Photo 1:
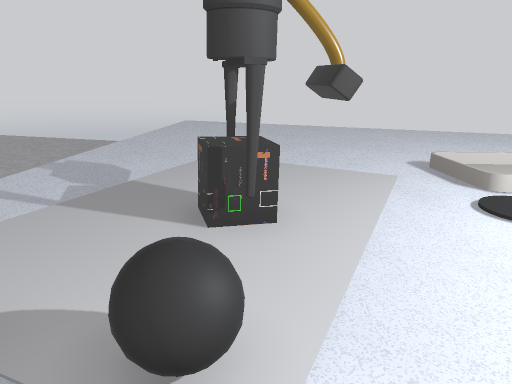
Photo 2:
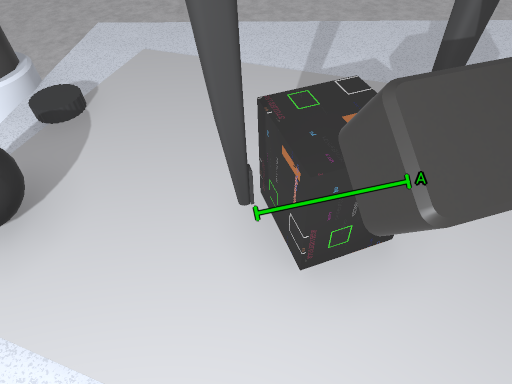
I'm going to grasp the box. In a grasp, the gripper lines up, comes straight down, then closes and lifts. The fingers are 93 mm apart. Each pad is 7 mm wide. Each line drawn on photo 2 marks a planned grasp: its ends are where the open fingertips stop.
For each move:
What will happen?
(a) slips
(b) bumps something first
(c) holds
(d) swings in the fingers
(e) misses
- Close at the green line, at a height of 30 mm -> c
